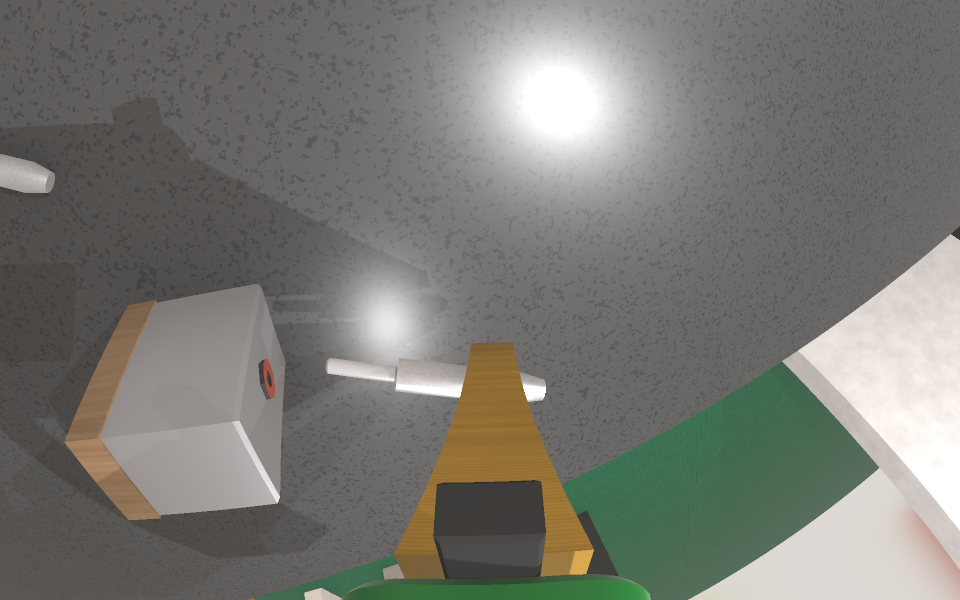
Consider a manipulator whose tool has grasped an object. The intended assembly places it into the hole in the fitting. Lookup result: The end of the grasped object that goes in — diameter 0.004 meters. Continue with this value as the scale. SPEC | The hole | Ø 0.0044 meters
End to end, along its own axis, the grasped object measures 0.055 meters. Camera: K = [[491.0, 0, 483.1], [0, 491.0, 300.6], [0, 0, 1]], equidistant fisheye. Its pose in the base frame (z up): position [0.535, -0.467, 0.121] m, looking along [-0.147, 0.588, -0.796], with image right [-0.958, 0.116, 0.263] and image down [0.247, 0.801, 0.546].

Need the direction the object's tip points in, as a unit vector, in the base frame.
[0.93, -0.29, -0.23]
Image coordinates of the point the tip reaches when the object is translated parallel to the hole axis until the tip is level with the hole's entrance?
(269, 374)
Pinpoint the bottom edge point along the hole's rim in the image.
(270, 387)
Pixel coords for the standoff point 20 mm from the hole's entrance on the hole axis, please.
(345, 366)
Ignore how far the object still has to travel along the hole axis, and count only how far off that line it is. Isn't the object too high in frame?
Yes
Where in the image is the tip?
(326, 365)
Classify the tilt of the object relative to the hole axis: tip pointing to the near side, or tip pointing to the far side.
far side
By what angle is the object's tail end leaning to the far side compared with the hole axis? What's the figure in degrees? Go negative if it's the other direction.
-3
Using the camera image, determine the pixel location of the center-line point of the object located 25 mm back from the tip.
(425, 377)
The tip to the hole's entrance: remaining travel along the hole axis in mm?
15.2 mm
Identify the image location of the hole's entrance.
(269, 378)
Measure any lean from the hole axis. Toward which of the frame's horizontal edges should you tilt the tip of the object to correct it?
Toward the bottom edge
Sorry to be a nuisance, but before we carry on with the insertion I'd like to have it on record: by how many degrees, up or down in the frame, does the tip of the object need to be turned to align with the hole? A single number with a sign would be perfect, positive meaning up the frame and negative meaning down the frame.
-17°
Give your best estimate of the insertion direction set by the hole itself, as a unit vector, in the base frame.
[0.99, -0.10, 0.00]
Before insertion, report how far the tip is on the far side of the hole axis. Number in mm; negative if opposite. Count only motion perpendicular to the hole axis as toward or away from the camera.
0.7
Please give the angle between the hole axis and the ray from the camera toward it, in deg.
76
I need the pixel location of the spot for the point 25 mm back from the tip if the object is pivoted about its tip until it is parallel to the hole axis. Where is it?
(424, 348)
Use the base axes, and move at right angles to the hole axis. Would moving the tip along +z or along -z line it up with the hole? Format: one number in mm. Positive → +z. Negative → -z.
1.1
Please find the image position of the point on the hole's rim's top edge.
(267, 370)
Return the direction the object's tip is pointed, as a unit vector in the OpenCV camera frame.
[-0.98, -0.12, -0.13]
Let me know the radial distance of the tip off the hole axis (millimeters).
1.2
